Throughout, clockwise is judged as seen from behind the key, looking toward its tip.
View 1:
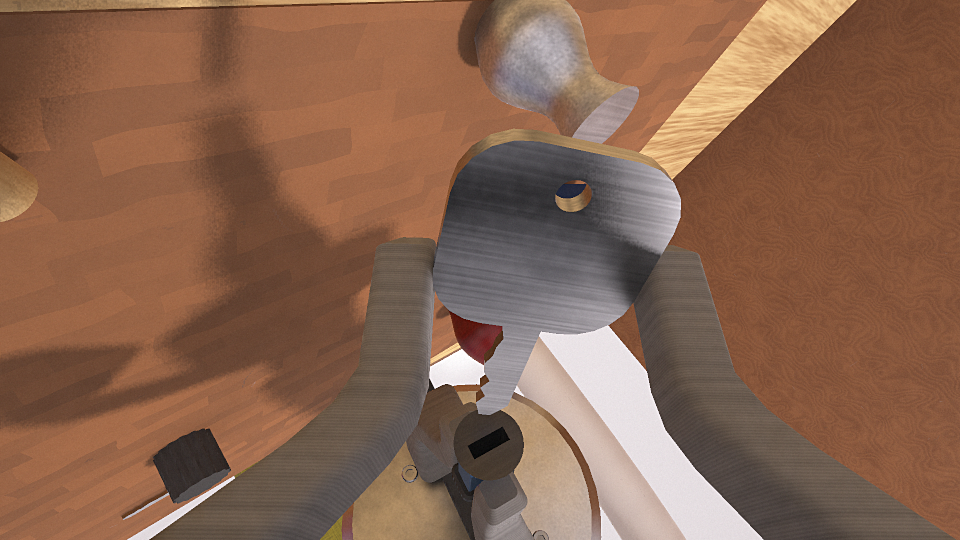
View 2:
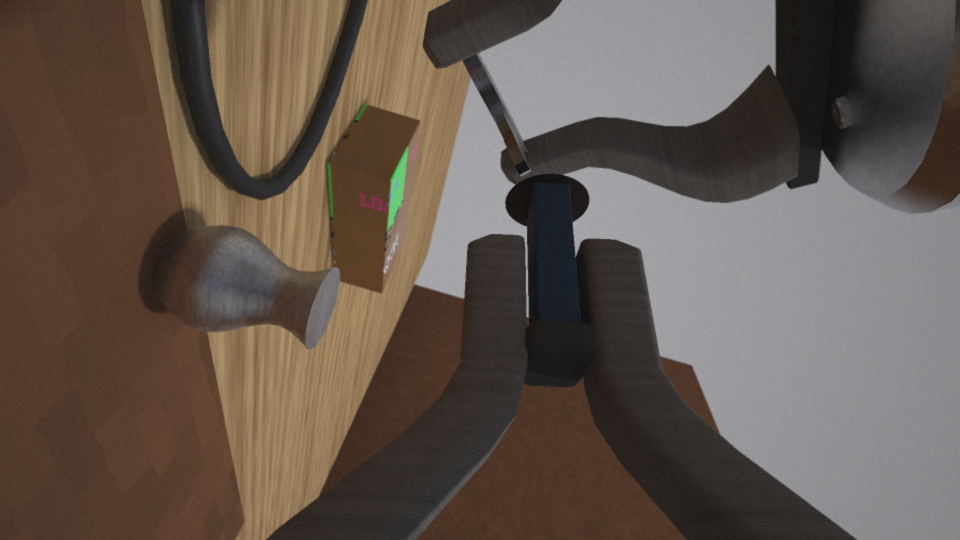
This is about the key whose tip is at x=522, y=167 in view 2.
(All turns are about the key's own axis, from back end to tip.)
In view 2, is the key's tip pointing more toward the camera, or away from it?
toward
